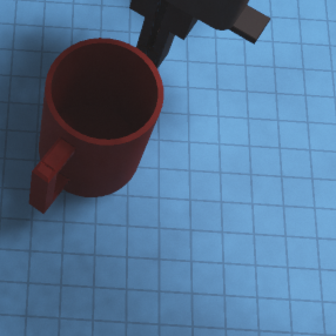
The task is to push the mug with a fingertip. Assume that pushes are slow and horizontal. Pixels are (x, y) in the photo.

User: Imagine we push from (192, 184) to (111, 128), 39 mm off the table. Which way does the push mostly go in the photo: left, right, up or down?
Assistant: left

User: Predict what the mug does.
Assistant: It slides, and turns counterclockwise by about 10° (seen from above).
